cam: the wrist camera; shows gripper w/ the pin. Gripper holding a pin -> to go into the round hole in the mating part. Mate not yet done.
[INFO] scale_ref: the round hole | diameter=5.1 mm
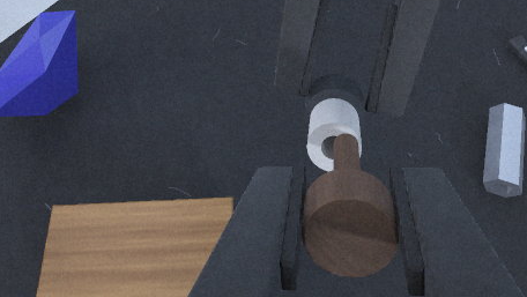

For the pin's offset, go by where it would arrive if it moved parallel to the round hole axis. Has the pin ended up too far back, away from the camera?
No
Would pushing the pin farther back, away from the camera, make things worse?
No
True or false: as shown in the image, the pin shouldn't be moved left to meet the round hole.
False
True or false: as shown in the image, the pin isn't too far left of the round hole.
True
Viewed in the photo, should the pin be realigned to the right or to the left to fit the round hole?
Left
